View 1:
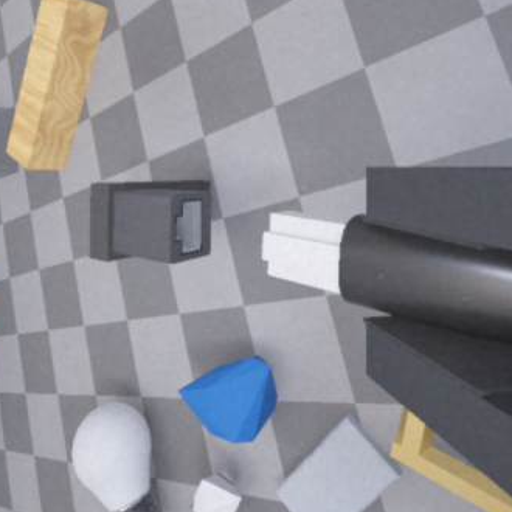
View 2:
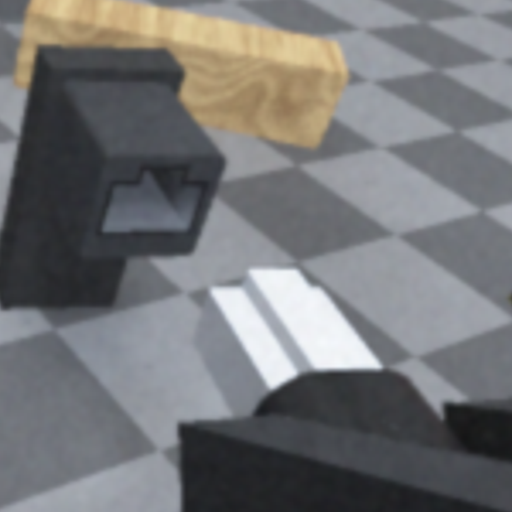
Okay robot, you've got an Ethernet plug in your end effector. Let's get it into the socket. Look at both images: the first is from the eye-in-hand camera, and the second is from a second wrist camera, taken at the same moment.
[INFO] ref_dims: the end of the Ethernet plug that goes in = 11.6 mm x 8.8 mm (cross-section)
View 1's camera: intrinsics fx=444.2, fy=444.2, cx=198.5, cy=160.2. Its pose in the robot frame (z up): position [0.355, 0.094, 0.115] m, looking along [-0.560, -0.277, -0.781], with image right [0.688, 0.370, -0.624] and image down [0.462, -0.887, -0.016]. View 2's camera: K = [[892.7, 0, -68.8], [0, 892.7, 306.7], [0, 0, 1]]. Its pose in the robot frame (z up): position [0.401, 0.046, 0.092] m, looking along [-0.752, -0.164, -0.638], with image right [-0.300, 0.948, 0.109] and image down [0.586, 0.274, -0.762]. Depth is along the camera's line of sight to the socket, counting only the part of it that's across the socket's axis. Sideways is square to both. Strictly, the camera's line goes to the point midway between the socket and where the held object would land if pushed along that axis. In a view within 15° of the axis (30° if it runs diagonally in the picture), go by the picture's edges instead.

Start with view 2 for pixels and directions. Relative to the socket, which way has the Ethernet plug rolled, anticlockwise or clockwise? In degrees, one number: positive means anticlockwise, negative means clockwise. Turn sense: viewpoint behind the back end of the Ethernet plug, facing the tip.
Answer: 1
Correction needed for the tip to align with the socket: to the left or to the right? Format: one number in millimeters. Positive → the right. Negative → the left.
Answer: -3.0
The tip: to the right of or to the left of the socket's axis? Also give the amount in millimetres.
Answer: Right, 3.0 mm
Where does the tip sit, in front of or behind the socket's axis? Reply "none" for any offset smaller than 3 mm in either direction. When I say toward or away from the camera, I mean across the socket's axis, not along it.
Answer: In front
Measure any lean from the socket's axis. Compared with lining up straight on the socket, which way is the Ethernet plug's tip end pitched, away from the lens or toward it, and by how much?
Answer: Away from the lens, 4°
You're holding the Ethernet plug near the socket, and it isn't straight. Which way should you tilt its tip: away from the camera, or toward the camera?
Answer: toward
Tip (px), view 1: (277, 241)
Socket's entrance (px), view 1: (191, 226)
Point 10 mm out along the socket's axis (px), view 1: (226, 230)
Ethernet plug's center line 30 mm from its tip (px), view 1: (451, 276)
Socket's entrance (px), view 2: (152, 208)
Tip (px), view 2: (254, 313)
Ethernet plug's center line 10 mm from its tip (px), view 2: (298, 380)
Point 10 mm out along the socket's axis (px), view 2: (182, 257)
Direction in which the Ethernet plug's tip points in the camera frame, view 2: [-0.12, -0.61, 0.78]
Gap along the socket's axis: 25.6 mm
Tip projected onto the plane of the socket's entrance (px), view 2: (161, 176)
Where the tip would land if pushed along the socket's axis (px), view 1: (178, 228)
